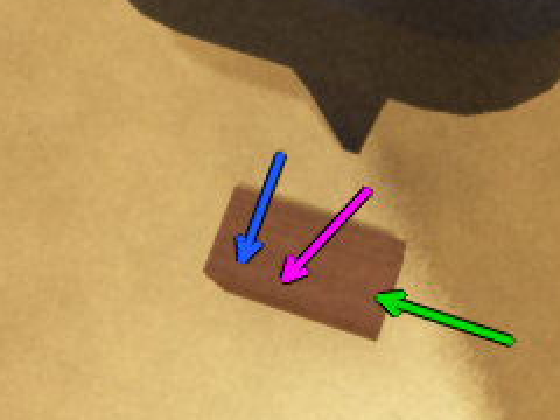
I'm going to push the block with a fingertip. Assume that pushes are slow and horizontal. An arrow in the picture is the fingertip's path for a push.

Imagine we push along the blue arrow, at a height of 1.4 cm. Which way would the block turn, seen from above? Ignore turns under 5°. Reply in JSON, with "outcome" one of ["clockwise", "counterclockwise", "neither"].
{"outcome": "counterclockwise"}
